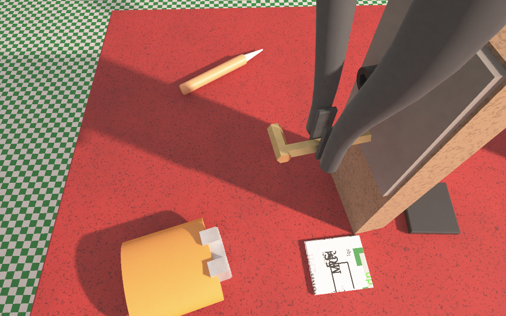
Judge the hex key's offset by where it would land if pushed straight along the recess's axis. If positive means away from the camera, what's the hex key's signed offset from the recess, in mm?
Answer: +2 mm

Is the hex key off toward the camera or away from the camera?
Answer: away from the camera

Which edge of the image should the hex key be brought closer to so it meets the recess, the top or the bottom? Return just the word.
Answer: top
